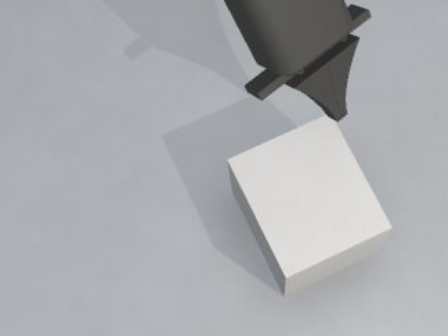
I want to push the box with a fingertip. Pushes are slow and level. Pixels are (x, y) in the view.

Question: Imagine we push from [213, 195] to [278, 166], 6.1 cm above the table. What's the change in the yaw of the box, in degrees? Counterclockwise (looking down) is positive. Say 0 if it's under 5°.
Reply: -25
